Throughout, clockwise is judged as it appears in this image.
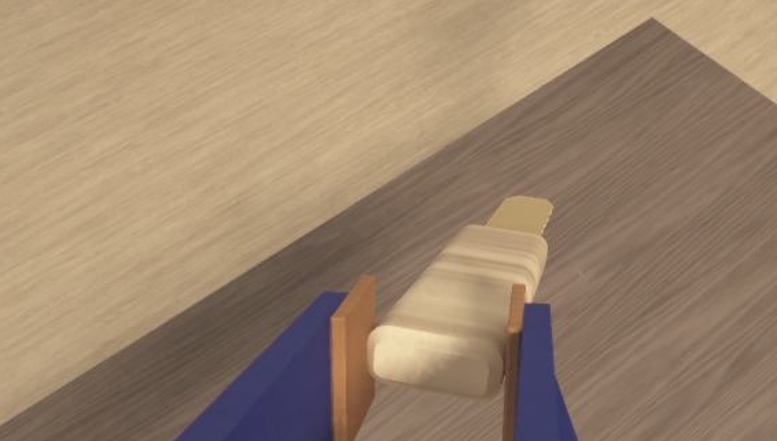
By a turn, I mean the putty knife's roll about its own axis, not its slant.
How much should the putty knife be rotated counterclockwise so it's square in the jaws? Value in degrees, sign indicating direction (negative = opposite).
4.2
